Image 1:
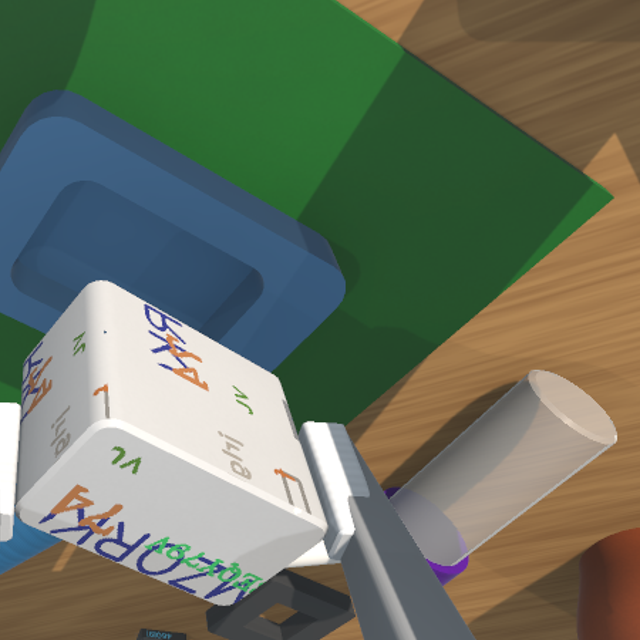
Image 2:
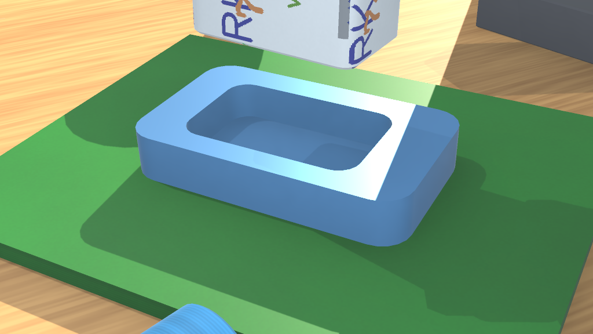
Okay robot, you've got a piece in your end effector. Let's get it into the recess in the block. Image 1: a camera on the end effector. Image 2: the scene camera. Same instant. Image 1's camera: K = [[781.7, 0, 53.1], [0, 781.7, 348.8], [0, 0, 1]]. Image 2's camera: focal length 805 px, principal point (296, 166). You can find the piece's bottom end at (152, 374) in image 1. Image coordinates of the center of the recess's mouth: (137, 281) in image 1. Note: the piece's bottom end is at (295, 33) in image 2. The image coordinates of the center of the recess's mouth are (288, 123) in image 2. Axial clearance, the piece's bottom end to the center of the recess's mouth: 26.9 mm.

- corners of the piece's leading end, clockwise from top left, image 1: (96, 276), (281, 381), (198, 455), (22, 367)
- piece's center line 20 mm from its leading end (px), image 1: (162, 448)
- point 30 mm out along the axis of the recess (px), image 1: (143, 372)
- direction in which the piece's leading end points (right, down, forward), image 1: [0.01, -0.62, 0.78]
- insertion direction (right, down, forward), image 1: [0.04, -0.64, 0.77]
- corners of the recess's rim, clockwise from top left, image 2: (177, 129), (238, 81), (399, 117), (350, 175)
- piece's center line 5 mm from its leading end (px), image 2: (295, 14)
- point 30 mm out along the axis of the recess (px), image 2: (285, 17)
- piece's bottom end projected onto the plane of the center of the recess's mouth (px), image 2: (297, 128)
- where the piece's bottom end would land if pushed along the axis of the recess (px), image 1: (145, 293)
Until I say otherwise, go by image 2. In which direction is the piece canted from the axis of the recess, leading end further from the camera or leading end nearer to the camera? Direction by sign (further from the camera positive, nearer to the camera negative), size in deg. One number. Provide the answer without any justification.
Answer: -1
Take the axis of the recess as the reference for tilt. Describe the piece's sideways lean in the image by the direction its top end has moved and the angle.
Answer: Right, 2°
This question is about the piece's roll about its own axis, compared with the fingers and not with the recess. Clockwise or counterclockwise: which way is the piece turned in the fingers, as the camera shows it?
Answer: clockwise
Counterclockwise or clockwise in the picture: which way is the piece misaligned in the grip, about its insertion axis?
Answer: clockwise
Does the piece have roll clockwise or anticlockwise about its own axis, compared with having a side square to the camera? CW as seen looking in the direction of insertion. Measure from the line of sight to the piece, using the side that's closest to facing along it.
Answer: clockwise
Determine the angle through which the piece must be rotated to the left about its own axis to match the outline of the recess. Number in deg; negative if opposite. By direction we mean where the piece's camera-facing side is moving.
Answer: -3
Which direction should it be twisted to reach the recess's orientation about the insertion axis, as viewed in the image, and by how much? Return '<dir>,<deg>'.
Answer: counterclockwise,3
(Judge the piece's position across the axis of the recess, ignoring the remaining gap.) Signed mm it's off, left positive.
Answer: -2 mm
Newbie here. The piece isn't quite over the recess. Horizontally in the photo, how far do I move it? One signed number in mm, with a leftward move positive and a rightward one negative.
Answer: +2 mm
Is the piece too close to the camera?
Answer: Yes.
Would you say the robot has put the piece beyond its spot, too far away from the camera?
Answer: No
